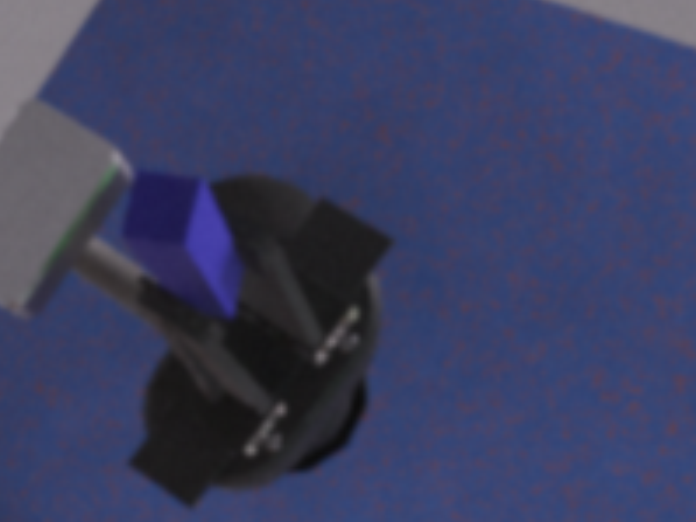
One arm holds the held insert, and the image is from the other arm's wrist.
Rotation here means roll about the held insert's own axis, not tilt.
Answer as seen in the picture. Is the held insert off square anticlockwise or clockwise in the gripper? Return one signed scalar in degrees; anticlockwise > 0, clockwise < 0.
23
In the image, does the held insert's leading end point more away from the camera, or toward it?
Toward
